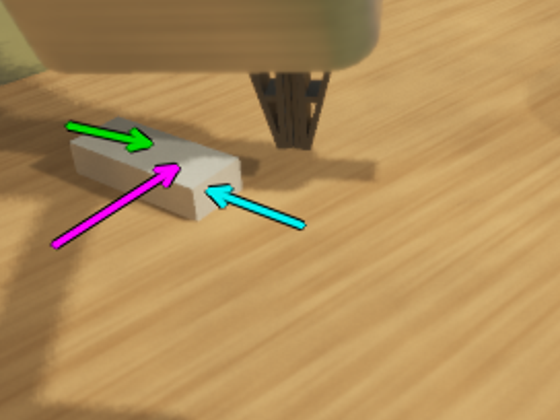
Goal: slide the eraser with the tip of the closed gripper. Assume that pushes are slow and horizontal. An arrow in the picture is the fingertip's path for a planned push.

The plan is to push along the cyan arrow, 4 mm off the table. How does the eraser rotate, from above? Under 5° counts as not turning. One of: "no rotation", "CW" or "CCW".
no rotation
